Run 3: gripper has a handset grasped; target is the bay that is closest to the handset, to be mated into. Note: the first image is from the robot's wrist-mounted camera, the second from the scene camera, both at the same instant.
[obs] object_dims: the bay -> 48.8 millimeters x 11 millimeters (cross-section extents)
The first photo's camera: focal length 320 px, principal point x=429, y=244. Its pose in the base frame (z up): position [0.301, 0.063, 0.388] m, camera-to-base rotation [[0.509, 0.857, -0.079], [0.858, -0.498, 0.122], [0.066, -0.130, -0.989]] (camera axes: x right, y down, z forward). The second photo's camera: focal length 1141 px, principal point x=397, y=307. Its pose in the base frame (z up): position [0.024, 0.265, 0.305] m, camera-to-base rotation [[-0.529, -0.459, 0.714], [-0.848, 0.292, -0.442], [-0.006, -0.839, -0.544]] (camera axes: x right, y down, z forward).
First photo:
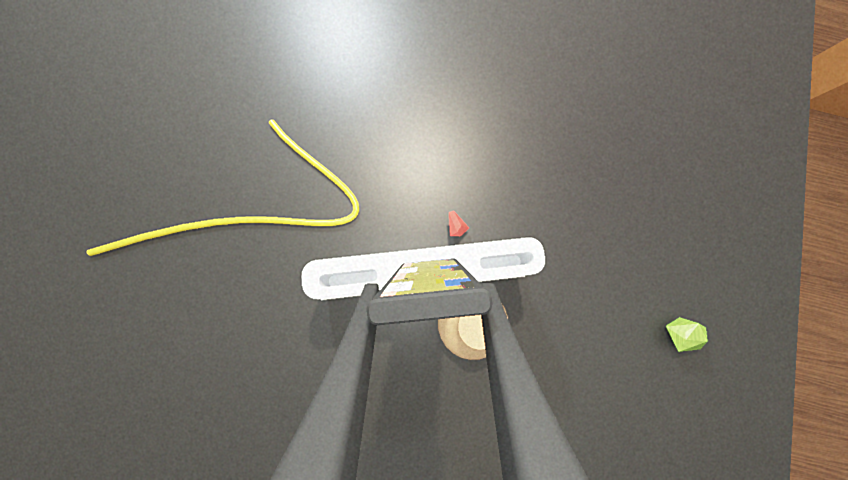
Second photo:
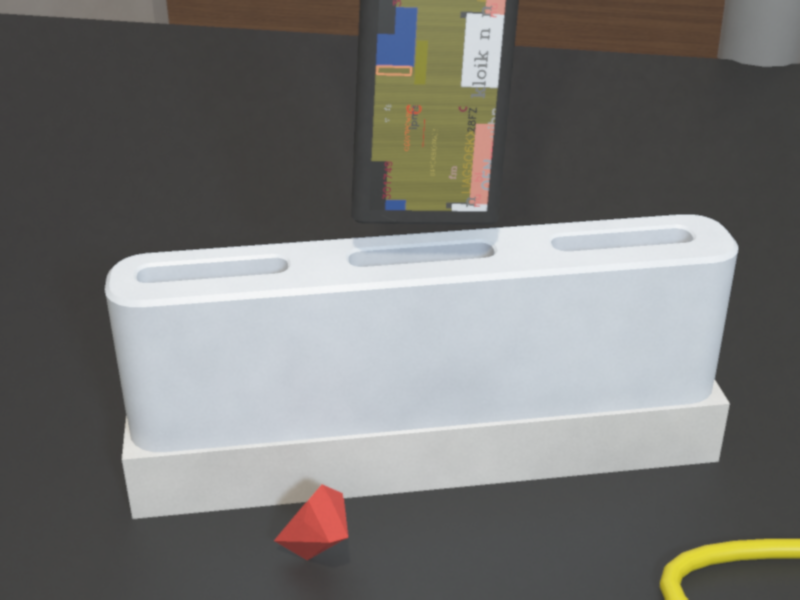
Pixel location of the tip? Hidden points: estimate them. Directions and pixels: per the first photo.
x=429, y=266
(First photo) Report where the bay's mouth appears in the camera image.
x=429, y=269
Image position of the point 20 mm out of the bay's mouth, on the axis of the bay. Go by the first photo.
x=431, y=267
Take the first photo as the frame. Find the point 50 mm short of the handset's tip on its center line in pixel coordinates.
x=429, y=274
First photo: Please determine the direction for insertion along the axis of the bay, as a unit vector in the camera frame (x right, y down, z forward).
[-0.07, 0.13, 0.99]
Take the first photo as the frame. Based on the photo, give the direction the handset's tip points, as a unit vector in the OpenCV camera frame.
[0.00, -0.04, 1.00]
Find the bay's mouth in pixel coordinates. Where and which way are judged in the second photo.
x=421, y=252
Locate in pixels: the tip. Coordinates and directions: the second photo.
x=424, y=220
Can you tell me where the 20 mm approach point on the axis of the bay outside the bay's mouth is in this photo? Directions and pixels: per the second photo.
x=422, y=198
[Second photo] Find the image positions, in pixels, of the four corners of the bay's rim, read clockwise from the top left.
x=346, y=249, x=490, y=239, x=497, y=255, x=350, y=266
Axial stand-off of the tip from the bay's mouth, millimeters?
13.0 mm
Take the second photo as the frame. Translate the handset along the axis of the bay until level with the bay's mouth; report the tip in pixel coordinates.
x=424, y=254
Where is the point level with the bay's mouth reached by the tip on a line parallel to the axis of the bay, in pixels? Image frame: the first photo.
x=428, y=267
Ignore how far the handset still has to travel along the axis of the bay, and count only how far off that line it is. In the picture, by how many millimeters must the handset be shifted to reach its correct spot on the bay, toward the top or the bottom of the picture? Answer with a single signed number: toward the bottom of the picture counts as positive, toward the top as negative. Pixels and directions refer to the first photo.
+1.4 mm
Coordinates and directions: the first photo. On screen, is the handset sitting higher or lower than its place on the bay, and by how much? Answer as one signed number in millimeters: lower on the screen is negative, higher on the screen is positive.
+1.4 mm
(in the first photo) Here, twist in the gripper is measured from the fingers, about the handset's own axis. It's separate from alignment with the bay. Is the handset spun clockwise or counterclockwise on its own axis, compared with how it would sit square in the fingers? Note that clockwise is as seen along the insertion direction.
counterclockwise
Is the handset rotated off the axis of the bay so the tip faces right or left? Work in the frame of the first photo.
right
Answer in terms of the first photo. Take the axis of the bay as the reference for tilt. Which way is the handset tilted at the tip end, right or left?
Right
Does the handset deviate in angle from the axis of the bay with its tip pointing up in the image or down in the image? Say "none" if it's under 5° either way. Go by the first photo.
up
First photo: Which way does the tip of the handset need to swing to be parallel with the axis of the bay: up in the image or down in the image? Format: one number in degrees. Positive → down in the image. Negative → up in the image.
9.9
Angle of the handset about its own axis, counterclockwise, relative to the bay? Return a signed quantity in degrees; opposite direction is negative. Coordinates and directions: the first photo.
-0.4
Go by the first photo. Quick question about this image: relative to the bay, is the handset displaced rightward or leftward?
It's displaced leftward.
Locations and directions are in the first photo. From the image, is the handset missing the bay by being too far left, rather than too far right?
Yes
